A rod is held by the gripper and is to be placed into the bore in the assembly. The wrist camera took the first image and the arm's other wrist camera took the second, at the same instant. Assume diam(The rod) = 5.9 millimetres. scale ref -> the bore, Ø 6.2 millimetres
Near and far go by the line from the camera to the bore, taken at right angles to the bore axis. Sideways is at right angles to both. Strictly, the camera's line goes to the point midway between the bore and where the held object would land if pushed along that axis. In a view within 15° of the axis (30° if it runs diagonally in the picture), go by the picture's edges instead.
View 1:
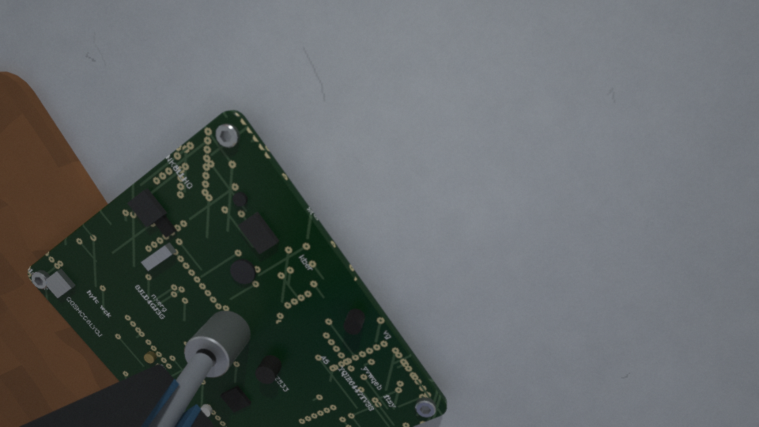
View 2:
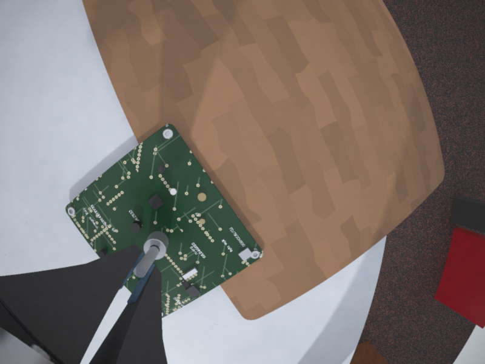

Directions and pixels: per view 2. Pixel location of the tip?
x=154, y=251

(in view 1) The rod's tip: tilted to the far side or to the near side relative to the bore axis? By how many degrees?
0°

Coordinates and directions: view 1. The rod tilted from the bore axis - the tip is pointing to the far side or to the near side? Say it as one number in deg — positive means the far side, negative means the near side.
0

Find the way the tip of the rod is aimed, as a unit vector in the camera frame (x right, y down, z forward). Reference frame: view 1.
[0.11, -0.39, 0.92]

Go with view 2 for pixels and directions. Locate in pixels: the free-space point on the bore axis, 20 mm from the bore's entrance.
x=147, y=265

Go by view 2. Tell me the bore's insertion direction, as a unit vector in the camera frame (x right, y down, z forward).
[-0.15, -0.10, 0.98]

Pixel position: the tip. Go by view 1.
x=202, y=361

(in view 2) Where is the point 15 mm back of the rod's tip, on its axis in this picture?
x=147, y=261

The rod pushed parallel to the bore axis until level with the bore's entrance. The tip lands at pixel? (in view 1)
x=205, y=357

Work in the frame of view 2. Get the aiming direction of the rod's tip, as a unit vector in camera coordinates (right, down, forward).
[-0.08, -0.04, 1.00]

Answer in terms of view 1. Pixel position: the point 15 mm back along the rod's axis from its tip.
x=173, y=404

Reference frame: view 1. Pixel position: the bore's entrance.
x=205, y=358

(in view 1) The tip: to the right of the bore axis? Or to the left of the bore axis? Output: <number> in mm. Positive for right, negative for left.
-0.1

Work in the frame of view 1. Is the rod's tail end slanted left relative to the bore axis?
no

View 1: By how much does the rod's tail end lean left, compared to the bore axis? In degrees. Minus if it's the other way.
-5

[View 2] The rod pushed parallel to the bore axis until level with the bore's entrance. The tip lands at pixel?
x=154, y=249

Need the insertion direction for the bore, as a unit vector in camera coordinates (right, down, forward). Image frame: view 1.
[0.18, -0.33, 0.93]

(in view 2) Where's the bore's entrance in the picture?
x=154, y=249

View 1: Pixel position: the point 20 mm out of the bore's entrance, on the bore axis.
x=160, y=411

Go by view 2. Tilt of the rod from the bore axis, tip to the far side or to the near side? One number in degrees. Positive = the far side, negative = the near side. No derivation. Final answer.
+1
